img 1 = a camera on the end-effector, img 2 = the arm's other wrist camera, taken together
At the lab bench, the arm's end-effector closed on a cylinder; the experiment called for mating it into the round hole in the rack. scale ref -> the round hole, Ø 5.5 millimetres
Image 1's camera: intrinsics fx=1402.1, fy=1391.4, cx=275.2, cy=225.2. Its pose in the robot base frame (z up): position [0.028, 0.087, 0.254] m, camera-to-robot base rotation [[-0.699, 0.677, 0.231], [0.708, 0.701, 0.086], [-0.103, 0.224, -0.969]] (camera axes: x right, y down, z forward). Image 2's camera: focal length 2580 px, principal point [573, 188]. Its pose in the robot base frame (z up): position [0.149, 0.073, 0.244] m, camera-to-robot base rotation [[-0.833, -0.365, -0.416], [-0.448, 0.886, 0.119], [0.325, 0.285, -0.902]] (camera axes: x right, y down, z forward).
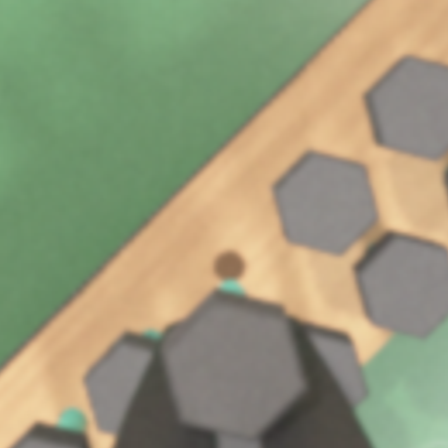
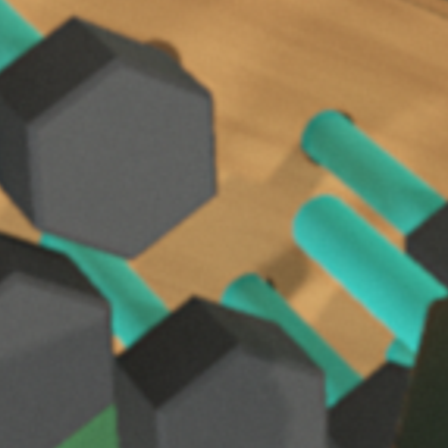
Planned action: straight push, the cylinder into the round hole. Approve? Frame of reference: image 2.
Yes. It's lined up and straight, so push it straight in.
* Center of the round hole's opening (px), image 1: [229, 266]
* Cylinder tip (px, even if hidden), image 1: [231, 296]
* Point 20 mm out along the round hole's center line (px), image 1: [230, 281]
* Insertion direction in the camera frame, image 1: [-0.04, -0.08, 1.00]
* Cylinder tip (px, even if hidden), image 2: [318, 221]
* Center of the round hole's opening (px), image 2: [152, 69]
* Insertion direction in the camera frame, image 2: [-0.48, -0.35, 0.80]
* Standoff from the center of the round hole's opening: 35 mm
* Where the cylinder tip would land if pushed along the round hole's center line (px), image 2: [150, 70]
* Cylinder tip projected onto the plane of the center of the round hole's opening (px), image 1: [229, 267]
